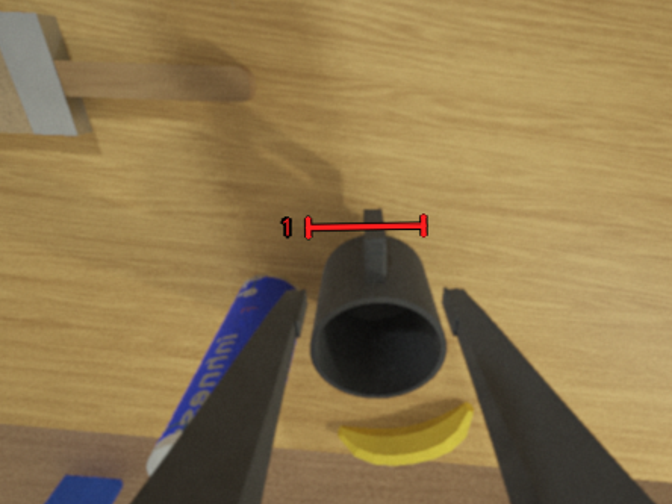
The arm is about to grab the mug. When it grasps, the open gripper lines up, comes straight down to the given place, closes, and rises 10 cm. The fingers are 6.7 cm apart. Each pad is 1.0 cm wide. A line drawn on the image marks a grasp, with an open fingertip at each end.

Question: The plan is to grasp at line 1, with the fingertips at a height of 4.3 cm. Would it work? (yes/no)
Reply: yes
